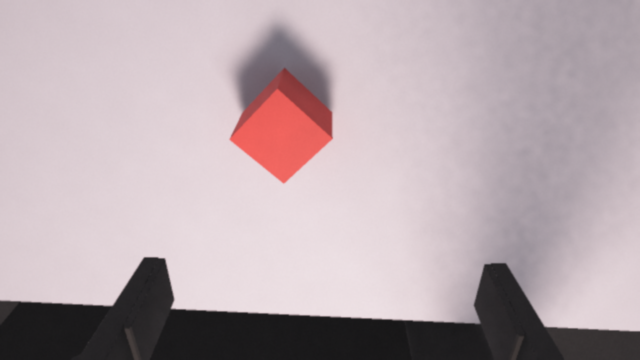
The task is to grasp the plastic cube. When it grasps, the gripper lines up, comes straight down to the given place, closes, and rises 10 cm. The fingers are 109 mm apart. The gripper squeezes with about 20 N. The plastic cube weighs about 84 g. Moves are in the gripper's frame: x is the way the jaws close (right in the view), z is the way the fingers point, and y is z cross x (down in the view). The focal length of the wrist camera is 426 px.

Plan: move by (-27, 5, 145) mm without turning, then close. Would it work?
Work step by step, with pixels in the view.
Open fingertips: (202, 129) and (368, 132)
Their height above the table: 28 mm
Way in: clear.
The fingers overlap it by 17 mm from their tips.
Width at the pads: 63 mm
Once gripped, the pads press on it head-on.
Weight: about 84 g
Center of mass: (284, 125), 2 mm horizontally from the middle of where it's gripped
The pads can hold that.
Answer: Yes

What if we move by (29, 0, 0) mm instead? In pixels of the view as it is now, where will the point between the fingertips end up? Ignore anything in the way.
(404, 283)

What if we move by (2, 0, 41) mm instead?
(329, 216)

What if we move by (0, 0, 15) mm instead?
(324, 253)
